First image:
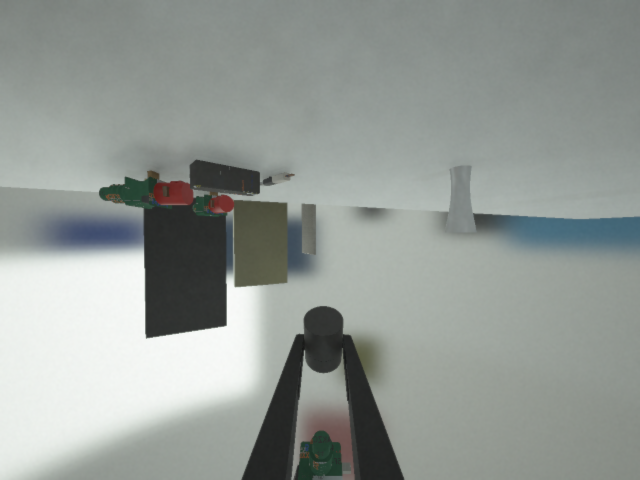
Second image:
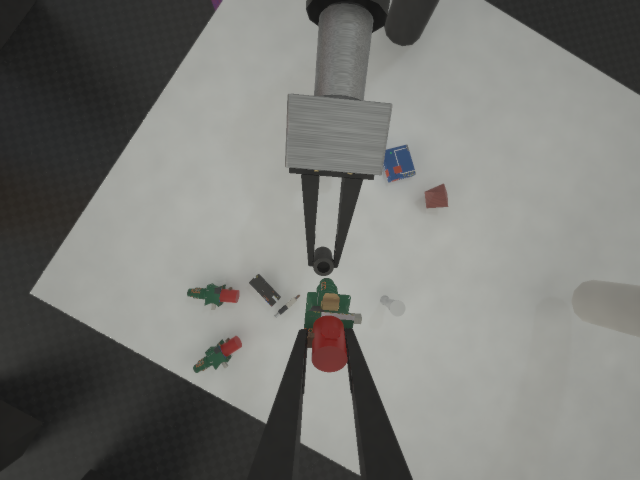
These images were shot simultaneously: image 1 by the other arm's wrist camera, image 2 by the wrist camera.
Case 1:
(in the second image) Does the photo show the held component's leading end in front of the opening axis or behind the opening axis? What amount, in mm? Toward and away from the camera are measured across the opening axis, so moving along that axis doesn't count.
In front, 18.7 mm
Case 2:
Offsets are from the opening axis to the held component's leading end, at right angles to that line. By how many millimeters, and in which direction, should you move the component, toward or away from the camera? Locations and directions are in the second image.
18.7 mm away from the camera
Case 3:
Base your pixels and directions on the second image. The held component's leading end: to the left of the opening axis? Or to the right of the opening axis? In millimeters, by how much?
Right, 1.9 mm
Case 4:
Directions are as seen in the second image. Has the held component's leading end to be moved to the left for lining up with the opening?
Yes
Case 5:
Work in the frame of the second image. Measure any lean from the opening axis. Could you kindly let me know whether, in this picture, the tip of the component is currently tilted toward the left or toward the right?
The tip is tilted toward the right.
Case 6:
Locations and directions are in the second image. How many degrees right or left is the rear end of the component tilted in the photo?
1.7° left.
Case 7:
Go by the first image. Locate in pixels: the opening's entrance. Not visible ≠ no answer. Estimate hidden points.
(323, 356)
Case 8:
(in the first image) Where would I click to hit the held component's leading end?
(321, 440)
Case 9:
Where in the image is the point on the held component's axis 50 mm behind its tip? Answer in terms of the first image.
(319, 472)
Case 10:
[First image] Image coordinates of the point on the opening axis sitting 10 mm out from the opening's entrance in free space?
(323, 366)
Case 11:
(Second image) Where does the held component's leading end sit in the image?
(326, 283)
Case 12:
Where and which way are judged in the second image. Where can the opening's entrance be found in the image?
(323, 267)
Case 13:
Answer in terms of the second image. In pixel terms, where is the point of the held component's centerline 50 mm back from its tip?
(328, 323)
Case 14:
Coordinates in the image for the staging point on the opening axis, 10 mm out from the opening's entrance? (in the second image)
(323, 271)
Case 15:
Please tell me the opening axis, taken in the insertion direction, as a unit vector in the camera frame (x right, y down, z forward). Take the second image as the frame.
[-0.02, -0.37, 0.93]
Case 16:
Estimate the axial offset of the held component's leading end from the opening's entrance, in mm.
64.7 mm
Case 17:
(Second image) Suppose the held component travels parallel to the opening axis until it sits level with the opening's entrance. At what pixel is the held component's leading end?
(324, 252)
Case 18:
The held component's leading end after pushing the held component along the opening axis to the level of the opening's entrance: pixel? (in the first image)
(321, 383)
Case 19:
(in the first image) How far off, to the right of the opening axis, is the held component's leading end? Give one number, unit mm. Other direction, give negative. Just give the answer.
-1.3
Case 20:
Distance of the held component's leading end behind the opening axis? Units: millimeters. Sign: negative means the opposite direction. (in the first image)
-18.7
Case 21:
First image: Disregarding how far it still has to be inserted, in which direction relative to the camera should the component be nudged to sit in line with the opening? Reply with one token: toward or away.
away
